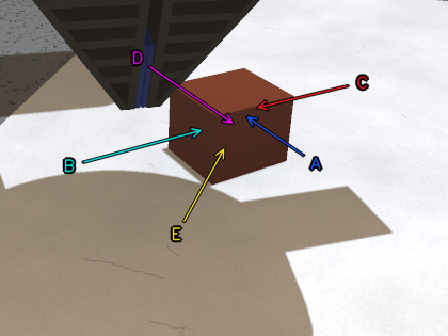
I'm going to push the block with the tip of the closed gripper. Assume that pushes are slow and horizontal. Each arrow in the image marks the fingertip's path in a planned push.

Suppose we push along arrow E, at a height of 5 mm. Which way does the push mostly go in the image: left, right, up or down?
up

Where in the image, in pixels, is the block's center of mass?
(229, 123)

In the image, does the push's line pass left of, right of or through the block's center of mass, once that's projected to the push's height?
Through it

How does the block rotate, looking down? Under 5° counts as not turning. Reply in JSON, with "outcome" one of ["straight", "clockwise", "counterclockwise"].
{"outcome": "straight"}
